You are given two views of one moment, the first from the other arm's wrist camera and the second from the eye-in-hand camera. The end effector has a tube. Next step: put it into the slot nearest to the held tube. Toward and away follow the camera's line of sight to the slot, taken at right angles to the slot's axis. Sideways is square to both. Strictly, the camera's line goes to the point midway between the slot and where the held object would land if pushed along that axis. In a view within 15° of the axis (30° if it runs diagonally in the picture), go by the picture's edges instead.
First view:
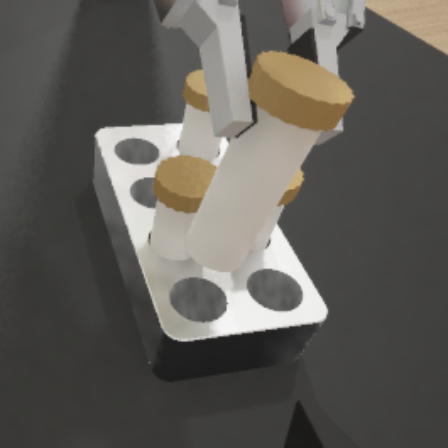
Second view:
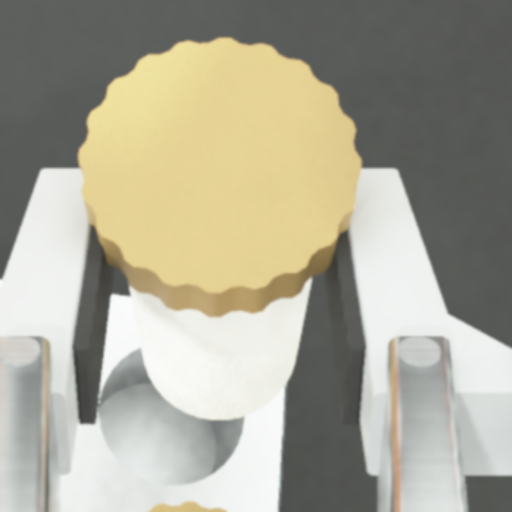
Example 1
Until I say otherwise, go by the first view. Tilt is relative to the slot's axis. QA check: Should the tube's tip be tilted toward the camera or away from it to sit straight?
The tip should be tilted 6° away from the camera.
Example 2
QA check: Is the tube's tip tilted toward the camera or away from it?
The tip is tilted 6° toward the camera.
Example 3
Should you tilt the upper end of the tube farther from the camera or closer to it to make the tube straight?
closer
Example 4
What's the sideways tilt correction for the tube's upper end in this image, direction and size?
Left, 8°
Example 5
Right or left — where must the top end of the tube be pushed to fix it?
It must be pushed to the left.
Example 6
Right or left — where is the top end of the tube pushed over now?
It is pushed over to the right.
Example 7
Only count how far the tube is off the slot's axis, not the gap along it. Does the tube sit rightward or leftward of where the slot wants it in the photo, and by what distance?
Leftward, 1 mm
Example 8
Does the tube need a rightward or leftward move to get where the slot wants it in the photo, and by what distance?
Rightward, 1 mm
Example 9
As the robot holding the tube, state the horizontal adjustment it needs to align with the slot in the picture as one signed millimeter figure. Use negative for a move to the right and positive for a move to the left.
-1 mm
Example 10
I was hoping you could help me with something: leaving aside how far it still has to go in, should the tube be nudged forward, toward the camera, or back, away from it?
back
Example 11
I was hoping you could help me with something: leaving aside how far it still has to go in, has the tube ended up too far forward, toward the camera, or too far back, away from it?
forward
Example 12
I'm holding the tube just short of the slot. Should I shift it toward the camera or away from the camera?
I should shift it away from the camera.
